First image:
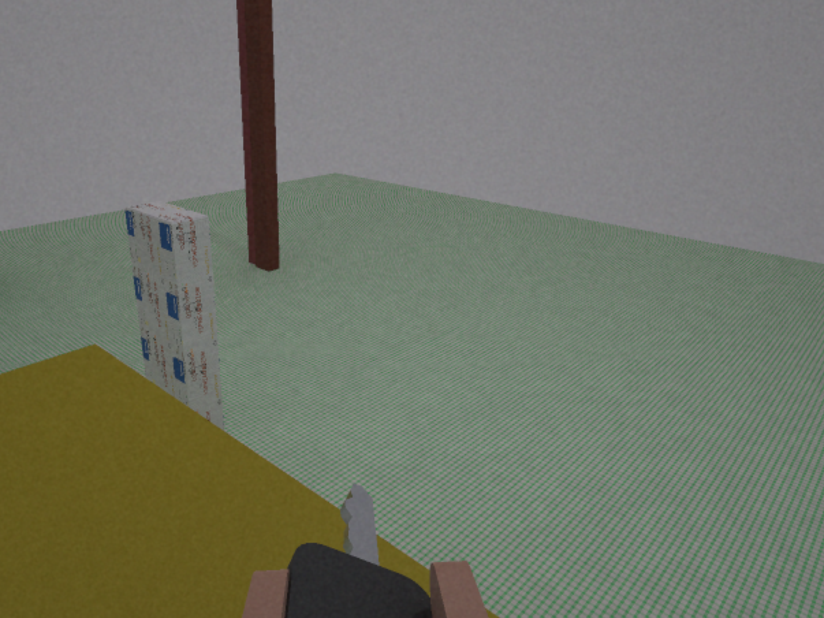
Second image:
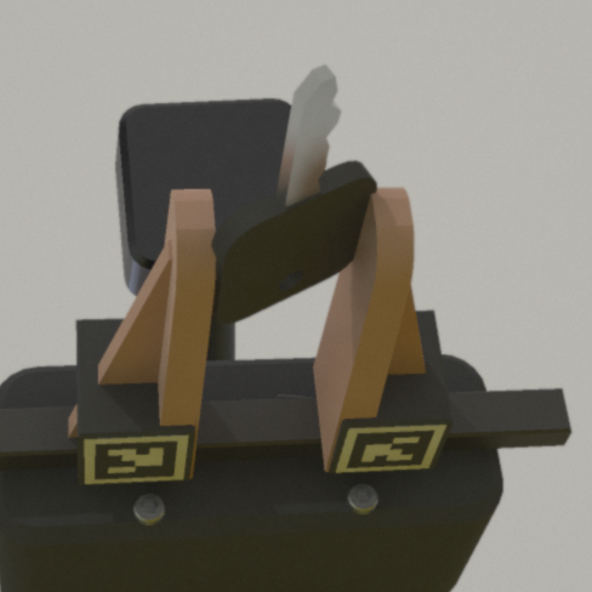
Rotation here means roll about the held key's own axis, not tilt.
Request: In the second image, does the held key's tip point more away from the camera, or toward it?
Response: Toward

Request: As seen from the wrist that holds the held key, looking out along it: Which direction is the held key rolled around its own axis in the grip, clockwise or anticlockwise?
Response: Clockwise

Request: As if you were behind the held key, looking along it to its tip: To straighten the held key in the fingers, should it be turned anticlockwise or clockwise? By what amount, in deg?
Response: 26.7 deg anticlockwise

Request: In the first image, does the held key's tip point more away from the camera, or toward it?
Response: Away
